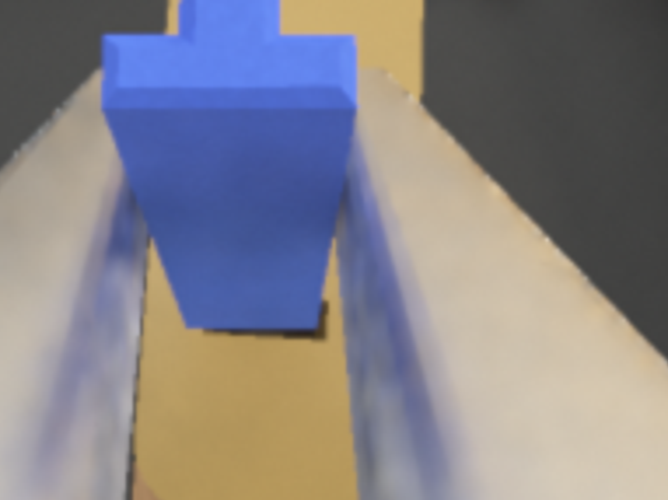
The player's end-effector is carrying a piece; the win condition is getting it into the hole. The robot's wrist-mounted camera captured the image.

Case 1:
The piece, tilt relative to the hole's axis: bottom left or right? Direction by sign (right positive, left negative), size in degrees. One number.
+1

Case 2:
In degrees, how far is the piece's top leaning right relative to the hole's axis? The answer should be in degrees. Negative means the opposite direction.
-1

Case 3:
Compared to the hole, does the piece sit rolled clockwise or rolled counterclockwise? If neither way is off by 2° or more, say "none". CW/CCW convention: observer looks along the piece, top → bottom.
Counterclockwise

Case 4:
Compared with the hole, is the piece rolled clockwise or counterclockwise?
Counterclockwise

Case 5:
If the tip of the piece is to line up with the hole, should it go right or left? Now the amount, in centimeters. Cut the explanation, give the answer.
Right, 0.2 cm

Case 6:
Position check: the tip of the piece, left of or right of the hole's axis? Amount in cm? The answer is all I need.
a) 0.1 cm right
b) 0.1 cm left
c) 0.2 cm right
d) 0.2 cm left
d

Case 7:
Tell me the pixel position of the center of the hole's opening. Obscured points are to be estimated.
(268, 273)

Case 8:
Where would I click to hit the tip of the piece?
(251, 264)

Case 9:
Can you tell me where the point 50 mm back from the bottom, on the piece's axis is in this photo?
(242, 155)

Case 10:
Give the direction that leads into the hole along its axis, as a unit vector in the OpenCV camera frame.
[0.00, 0.35, 0.94]

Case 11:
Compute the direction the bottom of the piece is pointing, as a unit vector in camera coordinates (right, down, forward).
[0.02, 0.40, 0.92]

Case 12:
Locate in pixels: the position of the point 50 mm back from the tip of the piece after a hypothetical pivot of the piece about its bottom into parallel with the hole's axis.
(251, 191)

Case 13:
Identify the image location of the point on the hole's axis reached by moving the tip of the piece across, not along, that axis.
(270, 259)

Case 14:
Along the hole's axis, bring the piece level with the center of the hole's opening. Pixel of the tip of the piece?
(251, 278)
